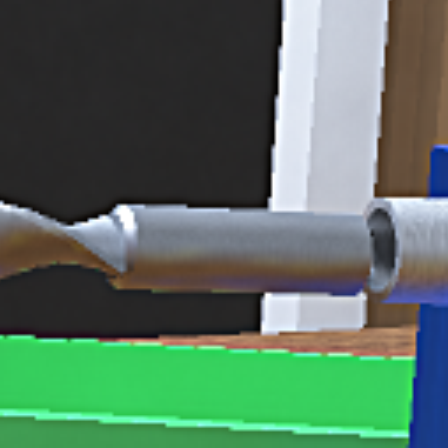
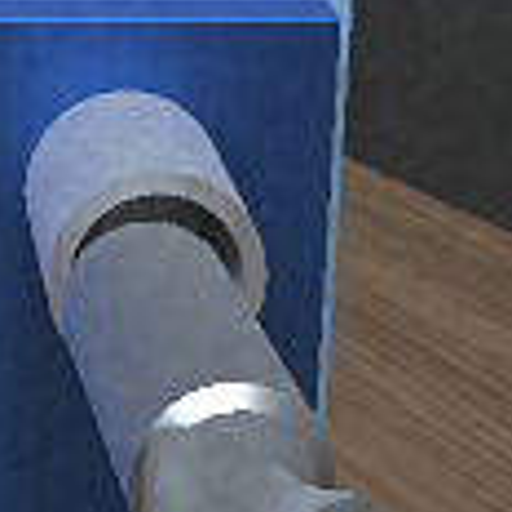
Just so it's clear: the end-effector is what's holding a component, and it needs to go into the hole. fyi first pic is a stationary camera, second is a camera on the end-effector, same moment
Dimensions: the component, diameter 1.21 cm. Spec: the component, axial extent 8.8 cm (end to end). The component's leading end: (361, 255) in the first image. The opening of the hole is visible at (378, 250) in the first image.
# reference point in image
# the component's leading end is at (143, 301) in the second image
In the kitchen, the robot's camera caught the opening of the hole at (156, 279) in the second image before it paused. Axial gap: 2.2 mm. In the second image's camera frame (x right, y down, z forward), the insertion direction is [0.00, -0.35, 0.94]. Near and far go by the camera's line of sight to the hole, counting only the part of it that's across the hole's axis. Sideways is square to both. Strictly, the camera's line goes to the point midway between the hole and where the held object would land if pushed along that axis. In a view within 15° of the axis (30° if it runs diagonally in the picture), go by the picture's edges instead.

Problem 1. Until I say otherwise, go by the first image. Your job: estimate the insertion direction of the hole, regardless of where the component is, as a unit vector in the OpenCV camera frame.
[0.95, 0.01, 0.33]
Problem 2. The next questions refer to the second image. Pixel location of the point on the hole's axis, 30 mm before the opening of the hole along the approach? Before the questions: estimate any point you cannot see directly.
(206, 415)
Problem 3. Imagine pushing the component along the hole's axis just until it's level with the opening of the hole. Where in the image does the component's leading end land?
(140, 292)
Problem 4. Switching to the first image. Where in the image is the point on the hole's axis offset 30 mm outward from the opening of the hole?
(189, 244)
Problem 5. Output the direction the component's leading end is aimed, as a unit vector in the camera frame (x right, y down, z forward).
[0.93, 0.02, 0.36]
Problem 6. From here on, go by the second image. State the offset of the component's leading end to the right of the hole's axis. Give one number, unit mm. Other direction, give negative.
-1.4
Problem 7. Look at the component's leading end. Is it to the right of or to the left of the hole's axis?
left
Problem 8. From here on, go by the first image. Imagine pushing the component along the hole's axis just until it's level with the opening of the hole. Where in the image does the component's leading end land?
(374, 255)
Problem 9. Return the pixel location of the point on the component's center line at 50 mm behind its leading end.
(44, 244)
